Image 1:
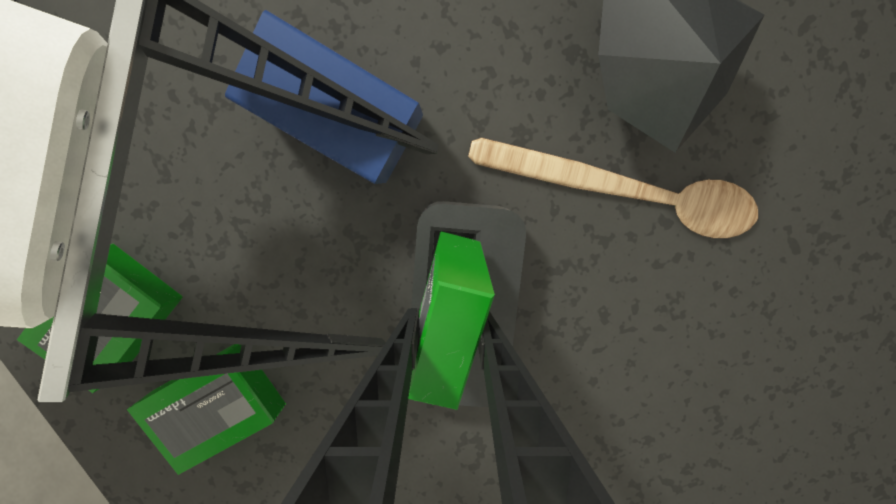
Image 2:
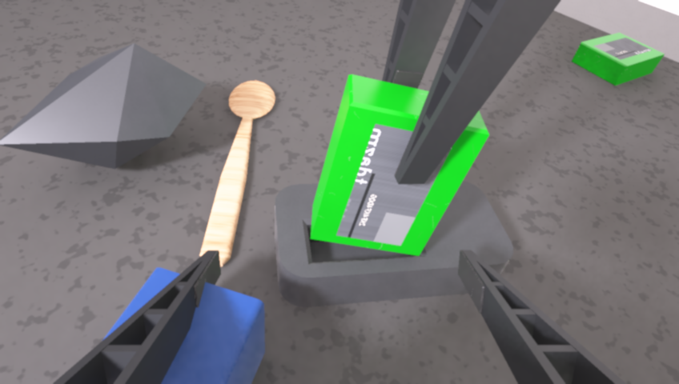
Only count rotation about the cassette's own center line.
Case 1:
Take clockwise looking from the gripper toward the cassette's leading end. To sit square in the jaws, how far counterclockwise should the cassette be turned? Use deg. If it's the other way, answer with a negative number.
15
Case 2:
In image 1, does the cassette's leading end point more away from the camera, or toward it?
Away
